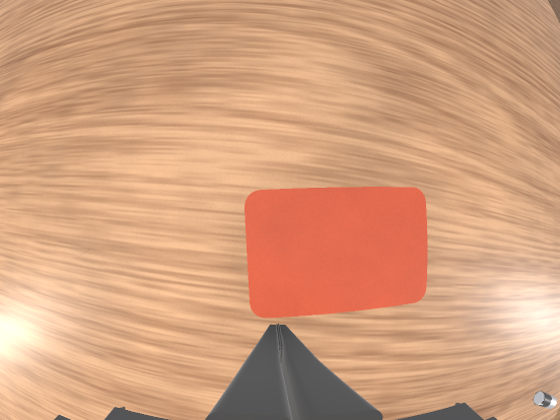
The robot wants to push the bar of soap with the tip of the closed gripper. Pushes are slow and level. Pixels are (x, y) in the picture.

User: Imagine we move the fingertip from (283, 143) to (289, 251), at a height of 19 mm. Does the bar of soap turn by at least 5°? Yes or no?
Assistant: Yes
